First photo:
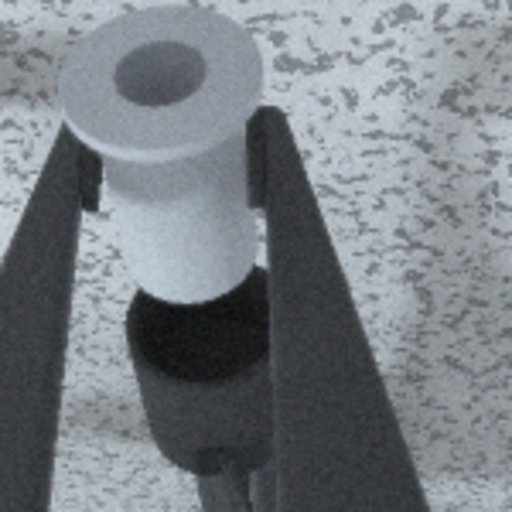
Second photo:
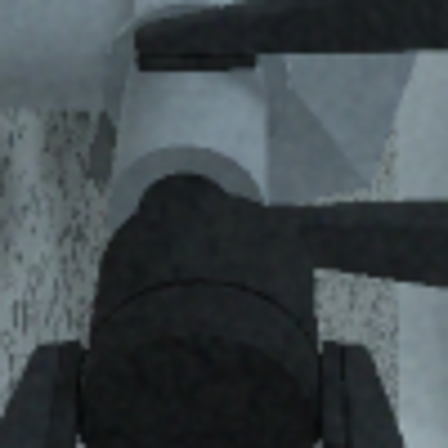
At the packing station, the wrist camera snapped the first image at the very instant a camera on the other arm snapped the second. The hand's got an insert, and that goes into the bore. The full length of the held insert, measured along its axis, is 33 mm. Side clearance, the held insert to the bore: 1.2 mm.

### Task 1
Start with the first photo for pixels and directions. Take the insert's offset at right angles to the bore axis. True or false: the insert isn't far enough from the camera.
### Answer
False
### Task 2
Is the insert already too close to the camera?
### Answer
No
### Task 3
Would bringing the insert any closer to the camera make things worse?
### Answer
No
